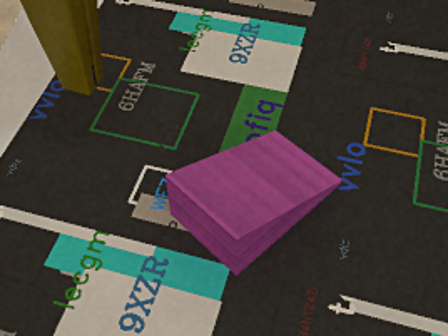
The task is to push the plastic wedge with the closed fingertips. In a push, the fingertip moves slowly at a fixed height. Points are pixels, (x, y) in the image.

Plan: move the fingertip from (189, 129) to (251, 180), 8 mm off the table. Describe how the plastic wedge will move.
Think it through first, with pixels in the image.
In the image, it goes mostly right.
The center of mass is at (242, 198). Projected to the push's height, it's at (242, 203).
The push's line passes above the center of mass.
Pushing right, above the center of mass, turns it clockwise.
Answer: It slides, and turns clockwise by about 25° (seen from above).
